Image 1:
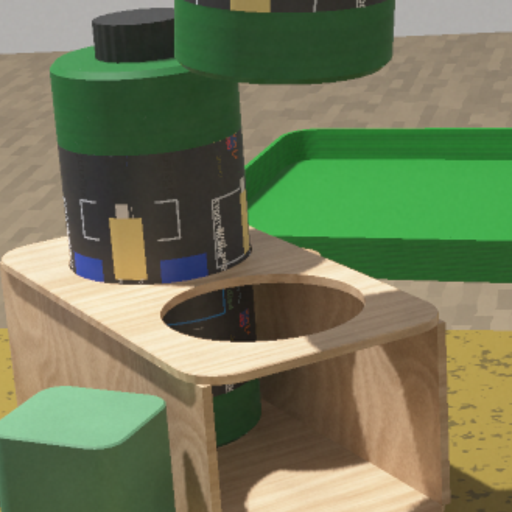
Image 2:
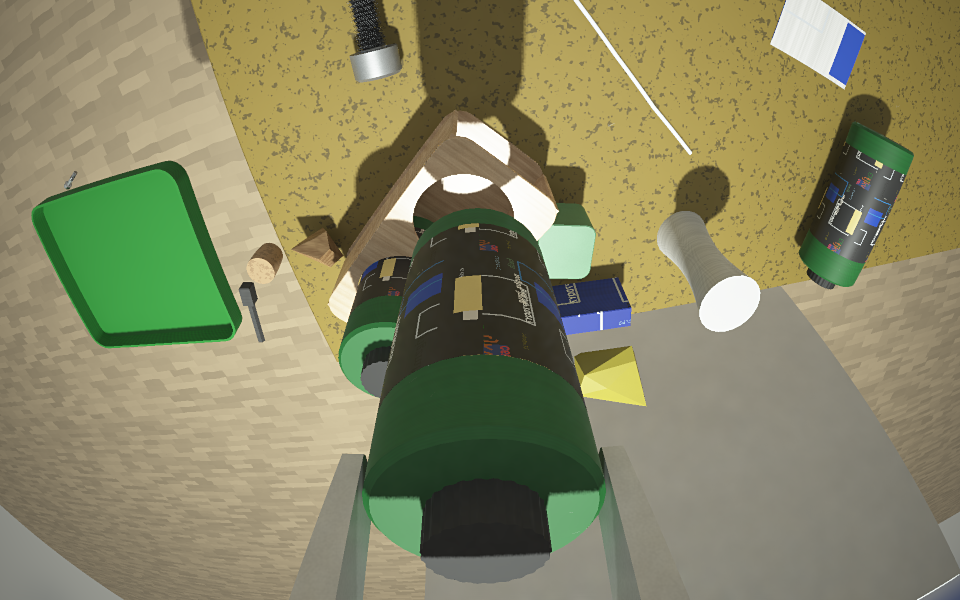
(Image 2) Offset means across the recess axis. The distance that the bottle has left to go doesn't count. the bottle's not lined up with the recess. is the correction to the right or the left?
to the left
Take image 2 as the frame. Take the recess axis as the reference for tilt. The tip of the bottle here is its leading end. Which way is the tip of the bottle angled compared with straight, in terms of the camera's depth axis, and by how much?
Away from the camera, 5°
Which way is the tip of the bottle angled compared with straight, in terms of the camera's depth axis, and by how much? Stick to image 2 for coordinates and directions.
Away from the camera, 5°
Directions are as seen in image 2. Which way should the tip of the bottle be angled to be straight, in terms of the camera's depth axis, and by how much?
Toward the camera, 5°
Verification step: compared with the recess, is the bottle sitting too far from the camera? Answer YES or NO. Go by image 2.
NO
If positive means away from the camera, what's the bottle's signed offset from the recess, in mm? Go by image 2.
-14 mm
